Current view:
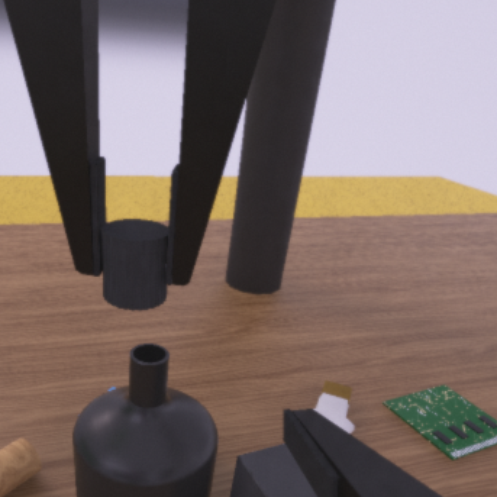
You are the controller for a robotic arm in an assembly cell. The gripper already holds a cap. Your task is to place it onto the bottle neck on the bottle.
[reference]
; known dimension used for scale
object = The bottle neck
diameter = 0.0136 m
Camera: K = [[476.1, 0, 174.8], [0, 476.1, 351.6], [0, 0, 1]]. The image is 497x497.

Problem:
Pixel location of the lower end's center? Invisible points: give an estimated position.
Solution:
(135, 295)

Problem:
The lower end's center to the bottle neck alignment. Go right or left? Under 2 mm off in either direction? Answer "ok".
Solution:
Right

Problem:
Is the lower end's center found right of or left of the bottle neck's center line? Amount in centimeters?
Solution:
Left, 0.52 cm

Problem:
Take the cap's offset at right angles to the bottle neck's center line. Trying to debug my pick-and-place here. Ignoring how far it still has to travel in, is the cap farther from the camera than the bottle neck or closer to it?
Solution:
Closer

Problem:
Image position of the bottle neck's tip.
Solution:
(149, 353)

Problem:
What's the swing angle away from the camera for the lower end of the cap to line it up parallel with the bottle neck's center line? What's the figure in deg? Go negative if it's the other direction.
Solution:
0

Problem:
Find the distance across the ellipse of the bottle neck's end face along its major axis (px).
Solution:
40 px

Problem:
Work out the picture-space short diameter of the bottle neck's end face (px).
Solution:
22 px

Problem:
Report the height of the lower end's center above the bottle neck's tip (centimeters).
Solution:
2.31 cm

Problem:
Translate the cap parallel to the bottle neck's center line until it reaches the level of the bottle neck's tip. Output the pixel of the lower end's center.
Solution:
(133, 358)

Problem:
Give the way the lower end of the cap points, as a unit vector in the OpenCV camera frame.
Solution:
[-0.06, 0.84, 0.54]
